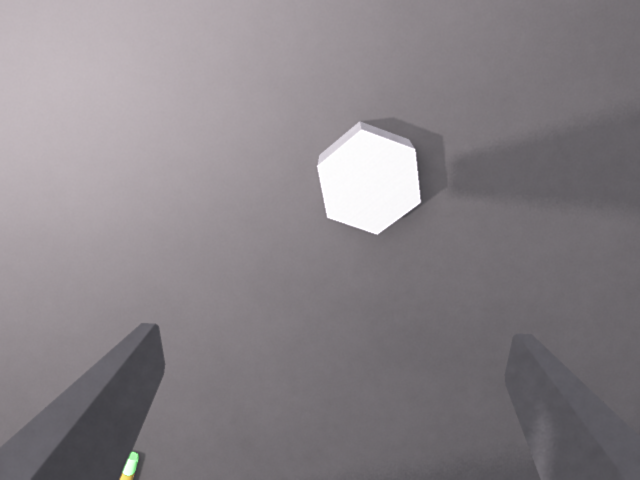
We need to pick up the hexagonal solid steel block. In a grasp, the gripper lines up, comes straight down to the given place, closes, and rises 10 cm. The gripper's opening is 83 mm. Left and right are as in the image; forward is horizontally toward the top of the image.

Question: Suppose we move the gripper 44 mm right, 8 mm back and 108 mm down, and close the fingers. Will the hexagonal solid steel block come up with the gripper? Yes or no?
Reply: No

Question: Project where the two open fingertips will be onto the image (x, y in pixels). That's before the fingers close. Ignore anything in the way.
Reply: [342, 215] and [526, 219]

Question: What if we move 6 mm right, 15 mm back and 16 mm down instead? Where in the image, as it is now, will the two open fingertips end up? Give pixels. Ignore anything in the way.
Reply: [210, 354] and [503, 363]

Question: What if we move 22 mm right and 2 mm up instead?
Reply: [249, 352] and [606, 362]

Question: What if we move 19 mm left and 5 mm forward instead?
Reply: [79, 327] and [427, 337]

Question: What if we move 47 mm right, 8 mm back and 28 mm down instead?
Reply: [353, 311] and [635, 318]
